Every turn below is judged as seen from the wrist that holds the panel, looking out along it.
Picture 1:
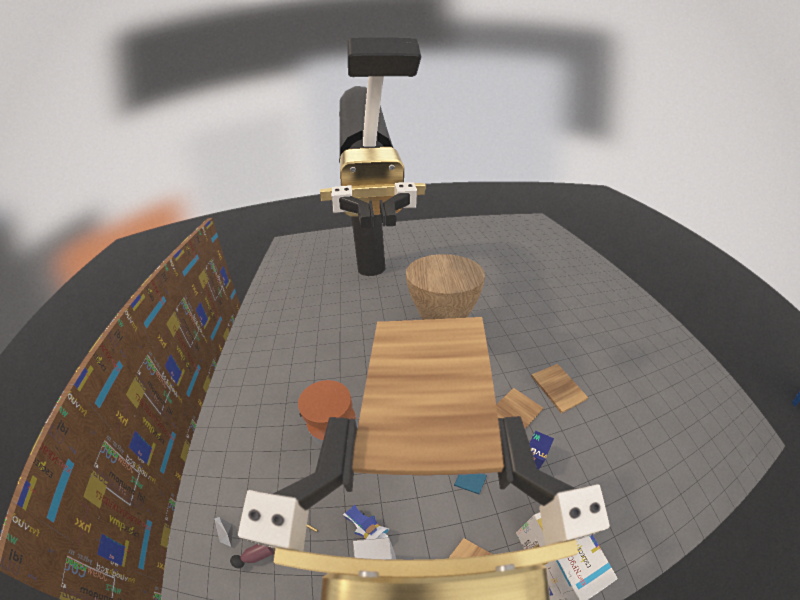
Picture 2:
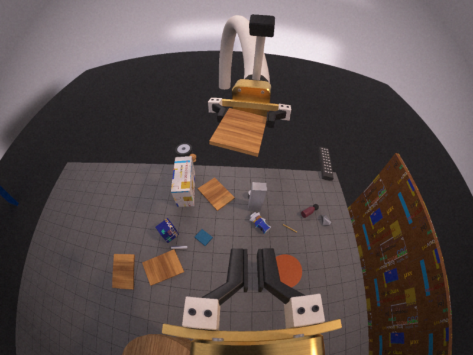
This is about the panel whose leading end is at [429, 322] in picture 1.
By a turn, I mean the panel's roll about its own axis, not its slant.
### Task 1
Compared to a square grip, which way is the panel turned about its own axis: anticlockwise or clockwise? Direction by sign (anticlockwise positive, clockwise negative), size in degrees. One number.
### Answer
7
